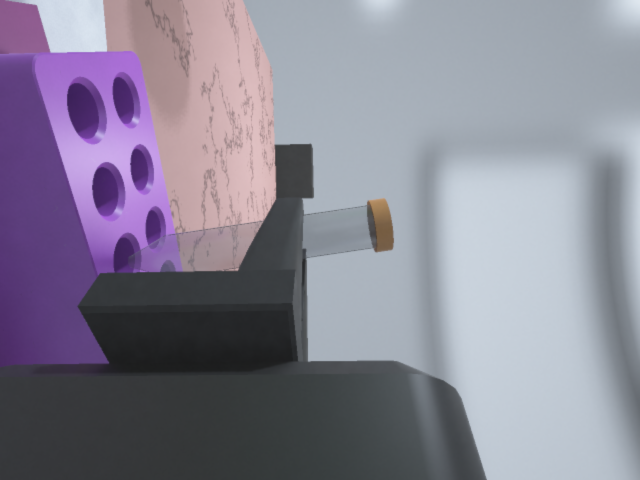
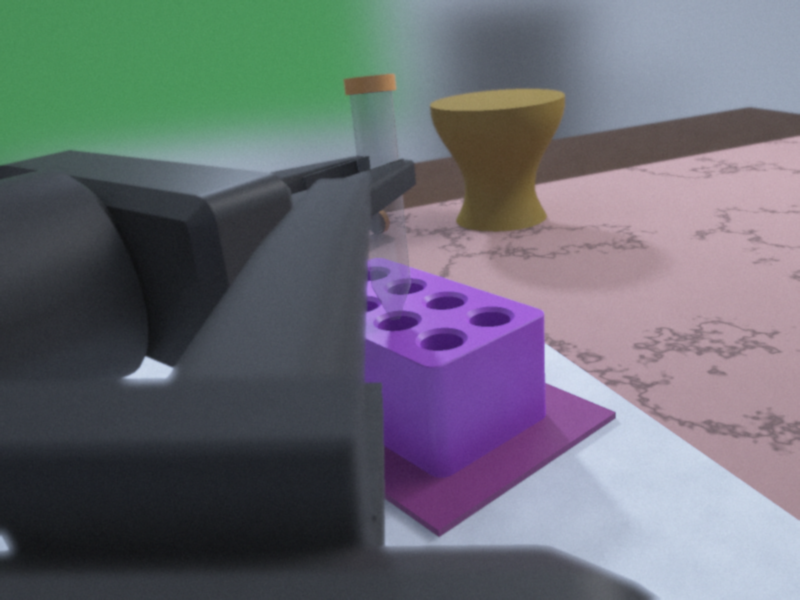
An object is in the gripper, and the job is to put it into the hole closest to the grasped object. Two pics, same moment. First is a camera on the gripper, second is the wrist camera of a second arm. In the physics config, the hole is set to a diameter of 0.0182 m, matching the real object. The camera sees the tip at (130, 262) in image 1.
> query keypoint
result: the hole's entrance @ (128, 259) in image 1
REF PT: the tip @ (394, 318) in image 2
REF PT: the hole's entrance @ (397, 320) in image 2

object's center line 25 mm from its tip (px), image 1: (192, 252)
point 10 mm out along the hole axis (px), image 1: (153, 259)

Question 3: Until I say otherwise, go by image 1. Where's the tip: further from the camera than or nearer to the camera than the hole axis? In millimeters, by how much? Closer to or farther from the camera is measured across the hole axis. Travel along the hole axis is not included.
1 mm nearer

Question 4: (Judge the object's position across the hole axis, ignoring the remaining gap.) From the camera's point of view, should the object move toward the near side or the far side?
Toward the far side.

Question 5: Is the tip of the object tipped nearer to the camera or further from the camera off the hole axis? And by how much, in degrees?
1° nearer

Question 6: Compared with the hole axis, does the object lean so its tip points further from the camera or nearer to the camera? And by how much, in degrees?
1° nearer
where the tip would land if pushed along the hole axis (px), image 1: (126, 262)
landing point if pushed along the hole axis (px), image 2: (395, 321)

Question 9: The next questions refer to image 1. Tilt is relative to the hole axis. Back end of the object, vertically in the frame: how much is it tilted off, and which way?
7°, up

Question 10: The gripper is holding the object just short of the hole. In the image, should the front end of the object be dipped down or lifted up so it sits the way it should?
up
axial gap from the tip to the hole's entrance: 2 mm
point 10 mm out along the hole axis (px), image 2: (395, 299)

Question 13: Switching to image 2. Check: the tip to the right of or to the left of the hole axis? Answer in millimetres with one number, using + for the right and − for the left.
-1

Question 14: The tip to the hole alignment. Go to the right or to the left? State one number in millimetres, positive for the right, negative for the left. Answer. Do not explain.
+1
